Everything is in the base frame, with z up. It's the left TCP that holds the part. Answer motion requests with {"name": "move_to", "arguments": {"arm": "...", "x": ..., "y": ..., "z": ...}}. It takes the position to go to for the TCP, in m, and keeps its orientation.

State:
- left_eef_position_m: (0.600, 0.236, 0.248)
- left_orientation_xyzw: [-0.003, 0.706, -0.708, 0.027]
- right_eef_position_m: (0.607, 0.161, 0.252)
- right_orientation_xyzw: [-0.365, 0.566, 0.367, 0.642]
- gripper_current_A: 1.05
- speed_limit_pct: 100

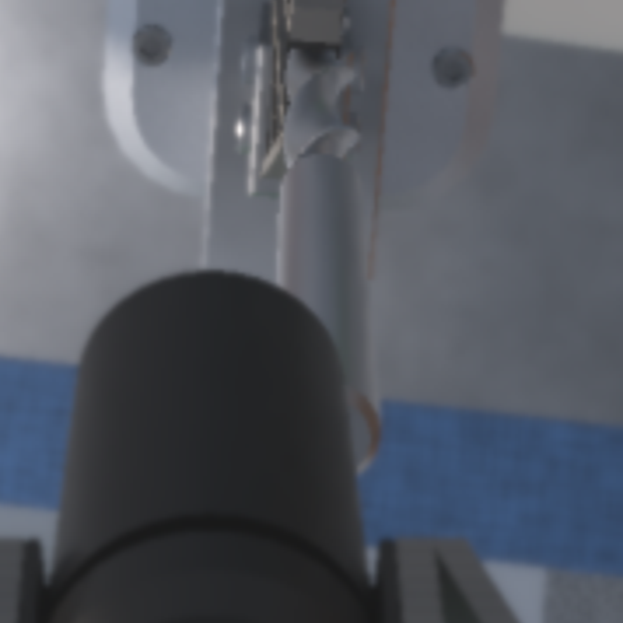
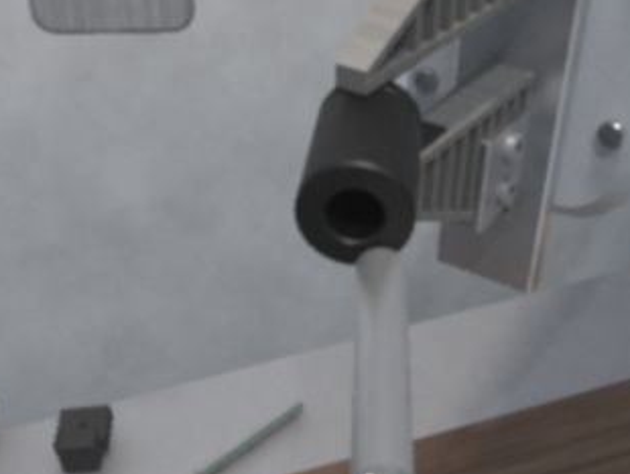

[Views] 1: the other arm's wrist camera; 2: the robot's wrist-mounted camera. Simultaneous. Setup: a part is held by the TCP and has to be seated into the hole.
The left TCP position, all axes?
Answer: (0.600, 0.236, 0.248)
